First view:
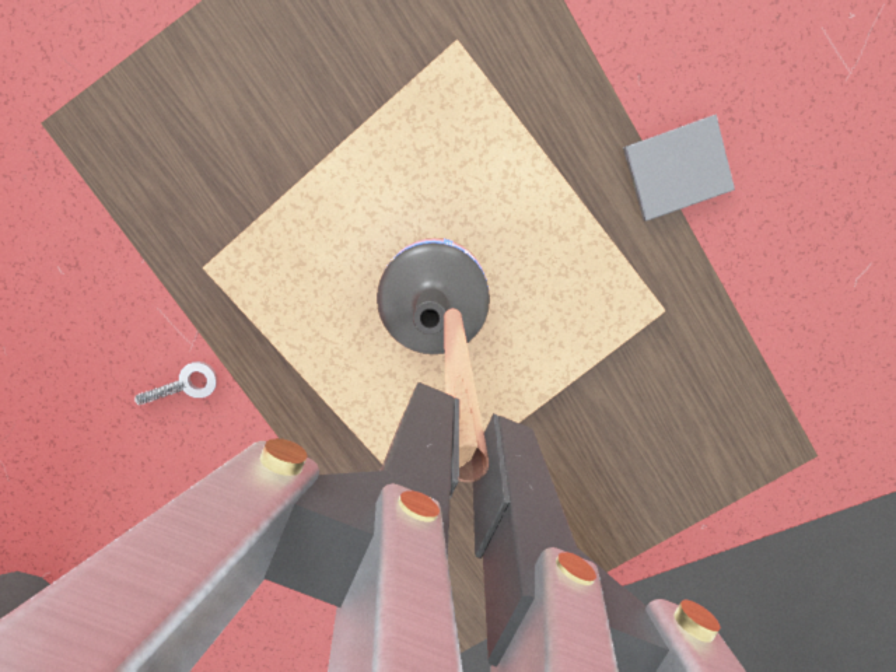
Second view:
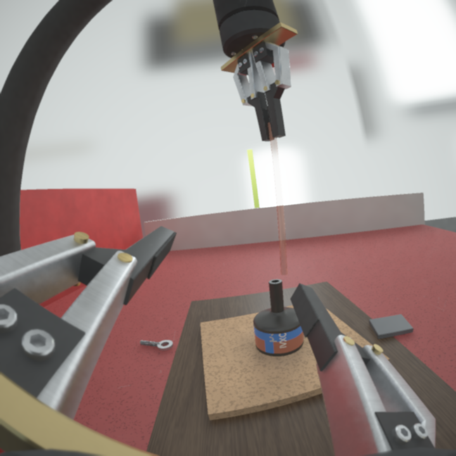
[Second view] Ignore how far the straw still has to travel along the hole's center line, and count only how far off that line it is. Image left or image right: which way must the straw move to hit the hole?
Image left
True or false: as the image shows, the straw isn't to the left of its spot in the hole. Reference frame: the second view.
True
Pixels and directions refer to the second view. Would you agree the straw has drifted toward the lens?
Yes
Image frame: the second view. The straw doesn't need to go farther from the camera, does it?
Yes, it does.
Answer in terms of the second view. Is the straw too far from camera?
No
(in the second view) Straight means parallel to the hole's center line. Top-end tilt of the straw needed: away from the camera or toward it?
The top end needs tilting 2° toward the camera.
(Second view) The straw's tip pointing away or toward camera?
toward
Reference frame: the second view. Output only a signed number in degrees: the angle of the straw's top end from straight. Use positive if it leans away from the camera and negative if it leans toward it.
2
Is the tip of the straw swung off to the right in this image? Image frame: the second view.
No.
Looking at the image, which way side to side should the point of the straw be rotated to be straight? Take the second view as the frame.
Right
